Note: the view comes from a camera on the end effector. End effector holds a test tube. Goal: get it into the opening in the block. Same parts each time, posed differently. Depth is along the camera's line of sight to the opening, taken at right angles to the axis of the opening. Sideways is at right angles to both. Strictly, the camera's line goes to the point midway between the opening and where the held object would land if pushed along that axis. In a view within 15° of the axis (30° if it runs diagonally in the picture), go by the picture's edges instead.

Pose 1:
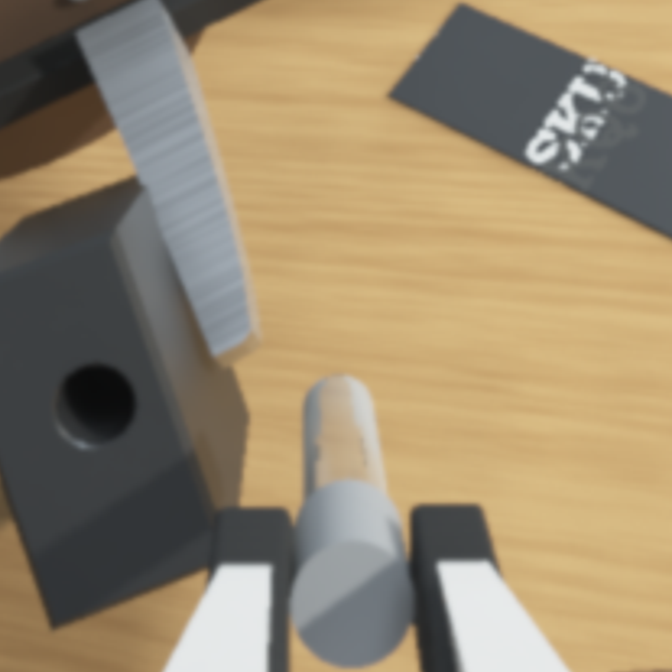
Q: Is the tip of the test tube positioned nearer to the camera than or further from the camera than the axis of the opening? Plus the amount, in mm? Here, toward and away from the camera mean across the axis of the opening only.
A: nearer, 5.8 mm
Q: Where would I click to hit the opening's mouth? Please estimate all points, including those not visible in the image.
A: [94, 405]
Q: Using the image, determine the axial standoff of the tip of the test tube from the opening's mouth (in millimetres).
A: 3.1 mm

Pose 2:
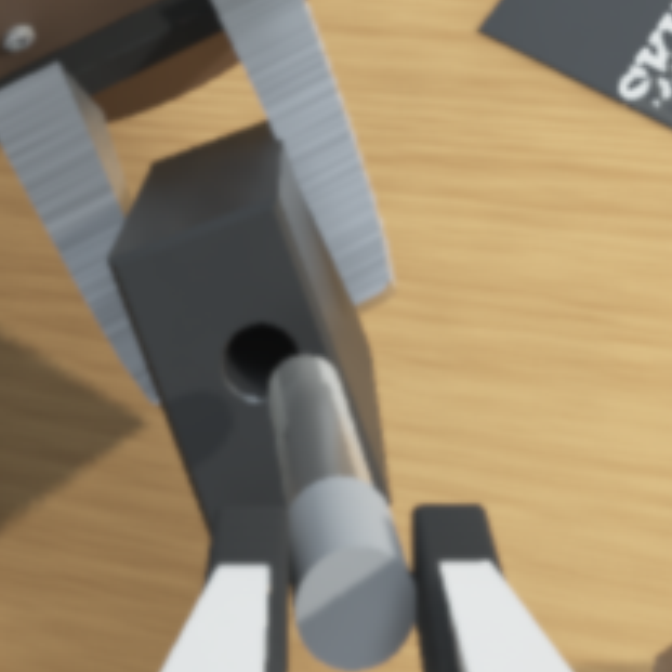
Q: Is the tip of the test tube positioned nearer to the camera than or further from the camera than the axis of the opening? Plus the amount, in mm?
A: nearer, 0.5 mm
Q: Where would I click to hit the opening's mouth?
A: [260, 362]
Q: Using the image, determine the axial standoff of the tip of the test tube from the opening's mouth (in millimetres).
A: 10.5 mm

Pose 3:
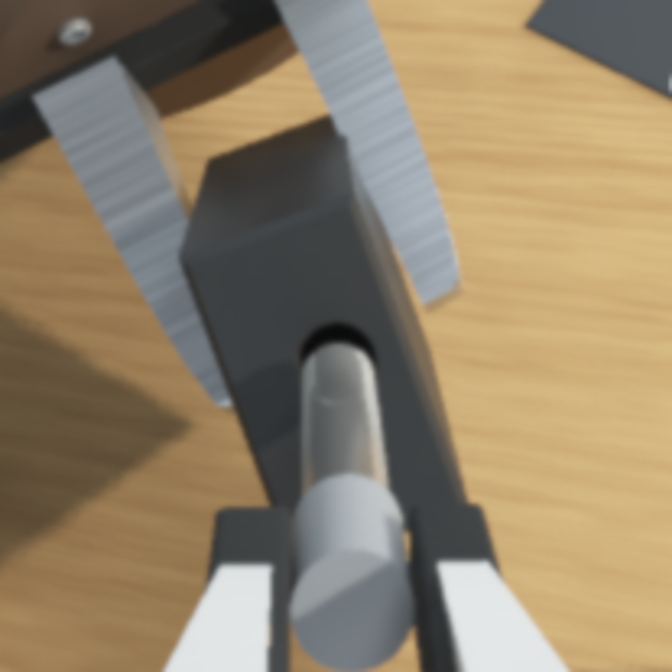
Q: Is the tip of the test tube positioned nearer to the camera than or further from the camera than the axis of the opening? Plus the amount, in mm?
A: 0.0 mm
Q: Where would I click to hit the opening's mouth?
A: [336, 363]
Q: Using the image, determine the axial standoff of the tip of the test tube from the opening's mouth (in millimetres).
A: 5.0 mm

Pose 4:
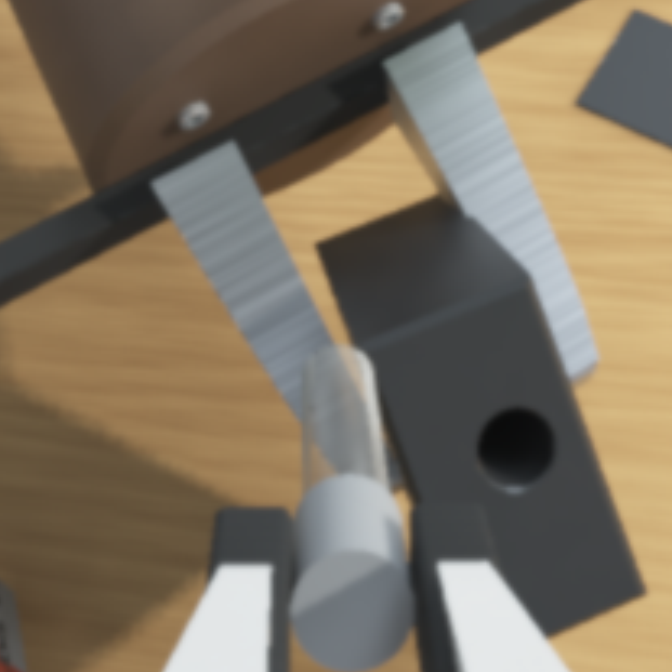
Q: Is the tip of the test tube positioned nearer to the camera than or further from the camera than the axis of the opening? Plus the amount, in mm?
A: nearer, 18.9 mm
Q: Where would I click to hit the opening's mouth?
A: [516, 449]
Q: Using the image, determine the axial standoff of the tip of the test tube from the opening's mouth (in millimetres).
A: 0.5 mm
